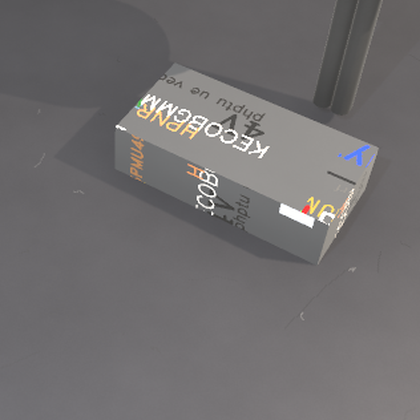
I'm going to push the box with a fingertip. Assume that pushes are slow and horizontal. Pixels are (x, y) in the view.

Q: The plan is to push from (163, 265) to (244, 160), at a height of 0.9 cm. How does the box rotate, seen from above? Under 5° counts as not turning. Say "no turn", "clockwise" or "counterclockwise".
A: no turn

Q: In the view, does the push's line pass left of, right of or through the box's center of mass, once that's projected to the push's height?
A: Through it
